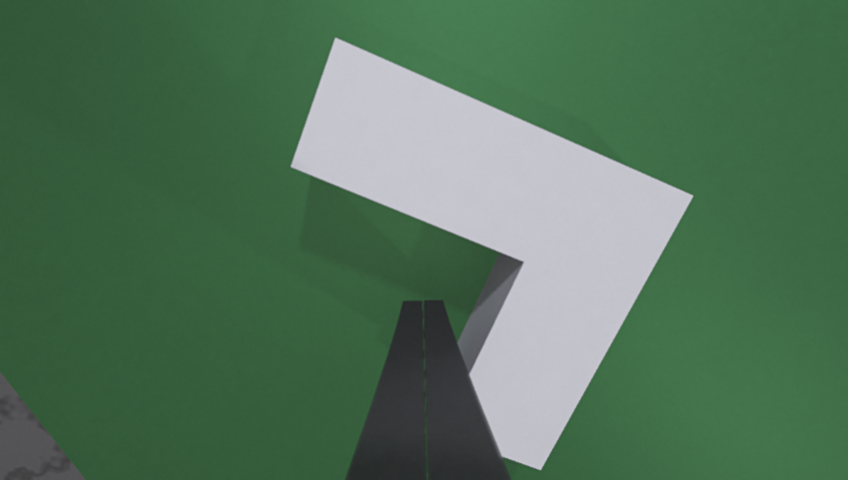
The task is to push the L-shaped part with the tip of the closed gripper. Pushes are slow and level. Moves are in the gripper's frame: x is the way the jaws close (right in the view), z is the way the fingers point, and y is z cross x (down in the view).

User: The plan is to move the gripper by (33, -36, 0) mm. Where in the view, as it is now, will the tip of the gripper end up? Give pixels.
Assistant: (559, 186)

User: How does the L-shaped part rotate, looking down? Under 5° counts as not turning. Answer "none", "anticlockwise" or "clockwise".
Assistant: none

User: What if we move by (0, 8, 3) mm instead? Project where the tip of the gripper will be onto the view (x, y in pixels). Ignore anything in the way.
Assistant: (424, 353)

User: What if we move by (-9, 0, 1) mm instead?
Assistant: (387, 330)
